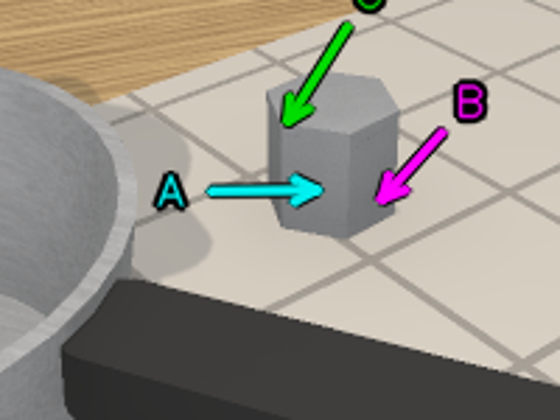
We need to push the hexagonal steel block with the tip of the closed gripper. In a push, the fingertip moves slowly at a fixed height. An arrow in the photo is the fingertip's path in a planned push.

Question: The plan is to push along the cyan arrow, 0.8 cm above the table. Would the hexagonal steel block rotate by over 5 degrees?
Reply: Yes.

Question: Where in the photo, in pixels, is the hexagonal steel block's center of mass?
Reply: [330, 152]

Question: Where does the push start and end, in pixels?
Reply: From [211, 191] to [316, 190]
